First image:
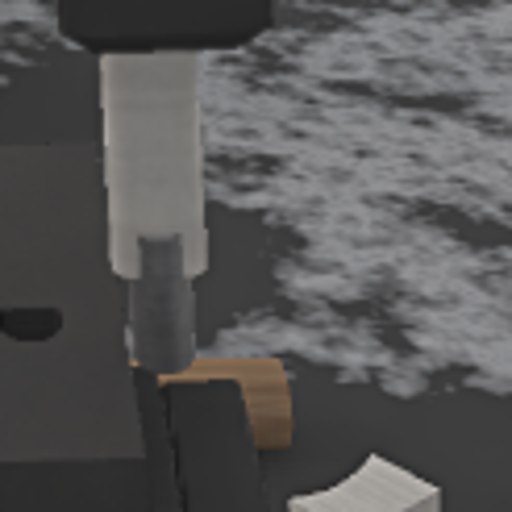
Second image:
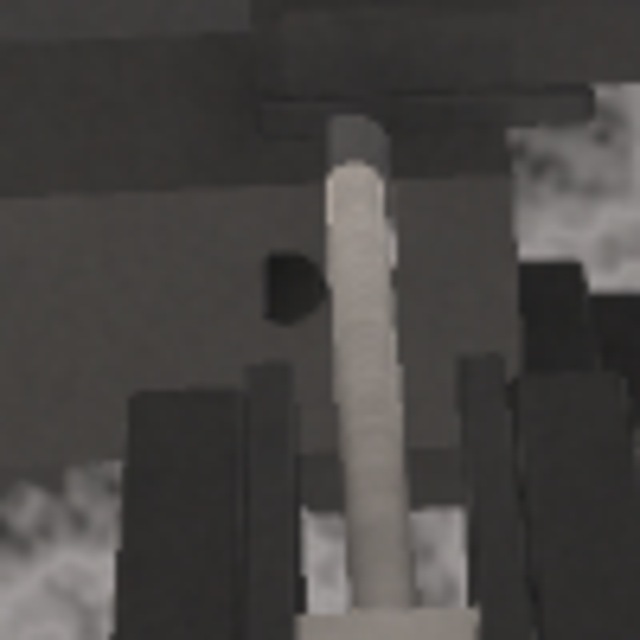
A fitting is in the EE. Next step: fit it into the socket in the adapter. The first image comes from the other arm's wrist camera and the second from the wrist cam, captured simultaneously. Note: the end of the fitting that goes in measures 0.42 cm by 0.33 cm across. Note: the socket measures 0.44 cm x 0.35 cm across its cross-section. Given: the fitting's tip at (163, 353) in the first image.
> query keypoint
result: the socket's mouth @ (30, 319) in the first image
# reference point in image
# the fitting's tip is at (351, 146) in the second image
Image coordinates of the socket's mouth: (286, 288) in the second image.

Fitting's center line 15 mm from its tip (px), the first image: (152, 139)
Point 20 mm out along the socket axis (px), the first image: (13, 40)
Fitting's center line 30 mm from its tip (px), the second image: (377, 529)
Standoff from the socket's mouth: 0 mm
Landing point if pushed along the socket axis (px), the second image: (351, 145)
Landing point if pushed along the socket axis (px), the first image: (163, 355)

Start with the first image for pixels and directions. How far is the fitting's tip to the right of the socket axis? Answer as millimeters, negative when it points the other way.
9

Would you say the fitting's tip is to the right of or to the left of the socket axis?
Right

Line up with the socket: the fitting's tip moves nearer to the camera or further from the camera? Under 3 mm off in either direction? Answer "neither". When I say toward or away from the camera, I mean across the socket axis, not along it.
Further

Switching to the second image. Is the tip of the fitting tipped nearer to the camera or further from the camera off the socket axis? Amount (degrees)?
0 deg
